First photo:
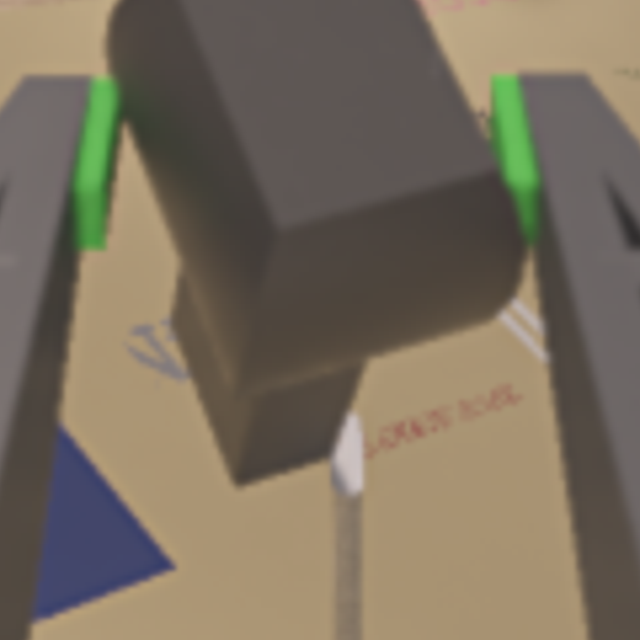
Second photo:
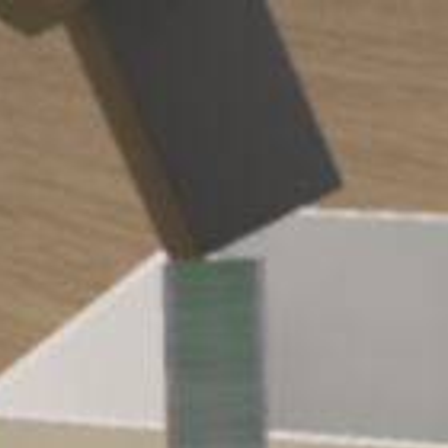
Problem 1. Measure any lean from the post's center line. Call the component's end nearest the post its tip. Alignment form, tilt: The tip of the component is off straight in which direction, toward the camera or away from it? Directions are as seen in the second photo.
The tip is off straight by 9° away from the camera.

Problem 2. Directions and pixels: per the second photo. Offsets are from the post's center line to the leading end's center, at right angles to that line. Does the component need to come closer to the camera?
Yes.

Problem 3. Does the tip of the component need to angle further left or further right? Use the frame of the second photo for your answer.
Further left

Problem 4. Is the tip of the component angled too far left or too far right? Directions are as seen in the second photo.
Too far right

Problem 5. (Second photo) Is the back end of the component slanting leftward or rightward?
It slants leftward.

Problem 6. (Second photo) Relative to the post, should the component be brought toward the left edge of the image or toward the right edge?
It should be brought toward the left edge.
